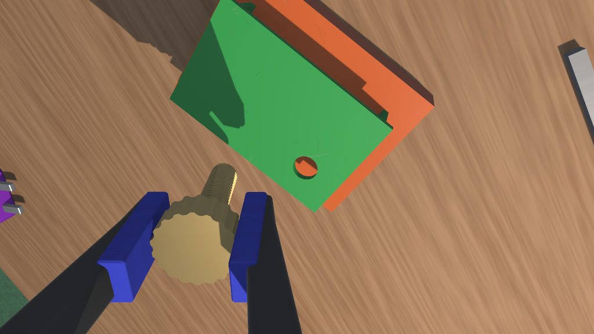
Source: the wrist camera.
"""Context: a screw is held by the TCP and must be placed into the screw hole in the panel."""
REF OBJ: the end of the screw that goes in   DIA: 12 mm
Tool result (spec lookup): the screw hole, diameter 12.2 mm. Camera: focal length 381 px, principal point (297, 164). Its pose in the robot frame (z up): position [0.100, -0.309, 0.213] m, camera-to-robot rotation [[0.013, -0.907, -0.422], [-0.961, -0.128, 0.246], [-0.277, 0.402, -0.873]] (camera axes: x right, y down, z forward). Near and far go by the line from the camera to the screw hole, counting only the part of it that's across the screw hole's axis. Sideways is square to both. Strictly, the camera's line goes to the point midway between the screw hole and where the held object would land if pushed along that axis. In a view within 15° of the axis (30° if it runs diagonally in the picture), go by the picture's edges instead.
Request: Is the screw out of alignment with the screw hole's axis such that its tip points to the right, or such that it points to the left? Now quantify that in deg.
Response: left, 13 degrees
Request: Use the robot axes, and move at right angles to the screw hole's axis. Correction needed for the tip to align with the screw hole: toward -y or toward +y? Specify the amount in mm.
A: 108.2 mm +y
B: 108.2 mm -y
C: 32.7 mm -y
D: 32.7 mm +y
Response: C
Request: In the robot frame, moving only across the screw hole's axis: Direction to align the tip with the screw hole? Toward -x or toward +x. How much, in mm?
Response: -x, 1.0 mm
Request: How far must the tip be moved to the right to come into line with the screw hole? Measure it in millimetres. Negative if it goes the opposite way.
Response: +26.9
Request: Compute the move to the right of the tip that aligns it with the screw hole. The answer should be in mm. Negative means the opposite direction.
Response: +26.9
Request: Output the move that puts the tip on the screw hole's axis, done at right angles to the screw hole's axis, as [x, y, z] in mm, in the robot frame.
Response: [-1.0, -32.7, 0.0]
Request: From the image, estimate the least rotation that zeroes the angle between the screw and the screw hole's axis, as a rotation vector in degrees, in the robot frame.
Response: [-16, 0, 0]
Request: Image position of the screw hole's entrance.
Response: (305, 168)
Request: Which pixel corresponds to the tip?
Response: (224, 174)
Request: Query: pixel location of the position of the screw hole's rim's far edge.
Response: (297, 176)
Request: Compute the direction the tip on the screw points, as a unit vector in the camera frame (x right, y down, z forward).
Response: [0.00, -0.42, 0.91]
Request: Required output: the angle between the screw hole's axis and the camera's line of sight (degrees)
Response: 29 degrees
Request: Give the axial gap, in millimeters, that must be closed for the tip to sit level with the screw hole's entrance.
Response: 19.5 mm
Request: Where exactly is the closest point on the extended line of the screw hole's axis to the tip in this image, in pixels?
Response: (293, 186)
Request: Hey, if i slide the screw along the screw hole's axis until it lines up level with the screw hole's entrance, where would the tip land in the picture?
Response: (241, 157)
